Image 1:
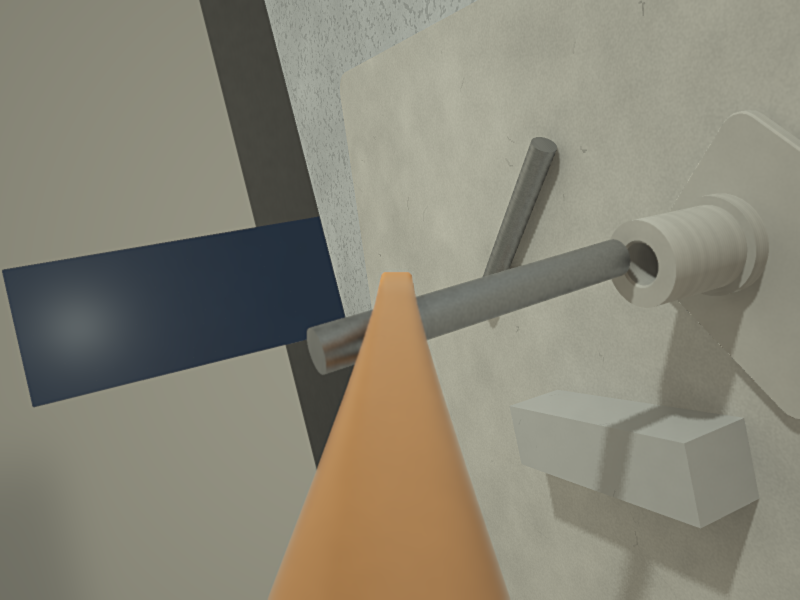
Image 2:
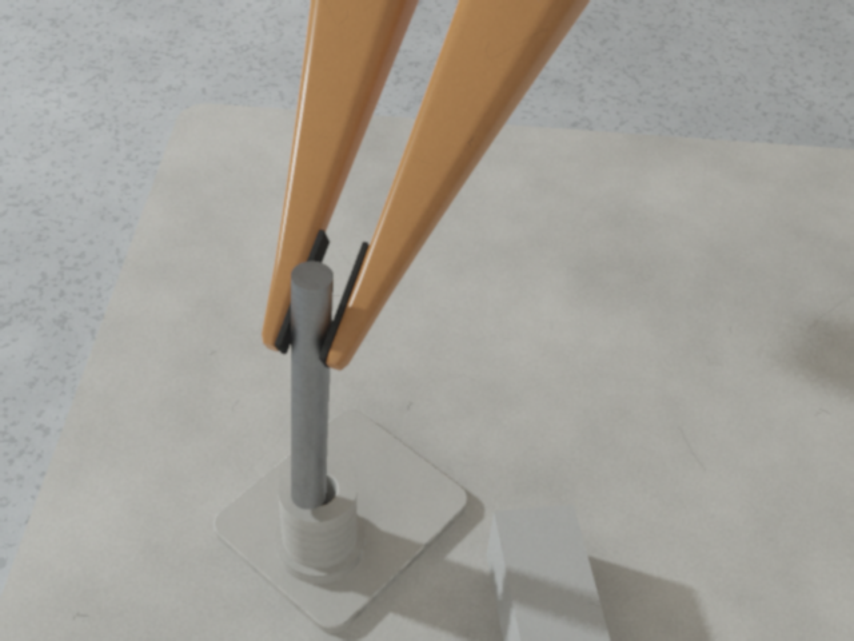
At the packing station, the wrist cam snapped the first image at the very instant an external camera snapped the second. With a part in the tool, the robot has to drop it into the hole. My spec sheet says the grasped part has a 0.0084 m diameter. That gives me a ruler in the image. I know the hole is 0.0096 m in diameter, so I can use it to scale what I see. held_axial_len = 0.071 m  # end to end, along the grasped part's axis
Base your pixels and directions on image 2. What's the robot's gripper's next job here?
Tilt the part's tail end 2.6° left and 2.1° to the near side, pivoting on its leading end. Move the part 2.3 mm right and 3.7 mm to the far side. Then slide it straight in.
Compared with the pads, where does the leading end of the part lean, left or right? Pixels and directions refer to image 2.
left
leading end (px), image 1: [615, 257]
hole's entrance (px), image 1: [639, 264]
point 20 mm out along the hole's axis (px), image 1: [566, 282]
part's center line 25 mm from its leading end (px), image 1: [526, 285]
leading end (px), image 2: [308, 495]
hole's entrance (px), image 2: [317, 488]
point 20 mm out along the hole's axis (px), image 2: [315, 439]
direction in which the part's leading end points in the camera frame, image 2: [-0.09, 0.71, 0.69]
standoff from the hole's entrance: 2.8 mm
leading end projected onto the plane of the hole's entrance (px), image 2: [308, 501]
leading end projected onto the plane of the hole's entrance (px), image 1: [624, 255]
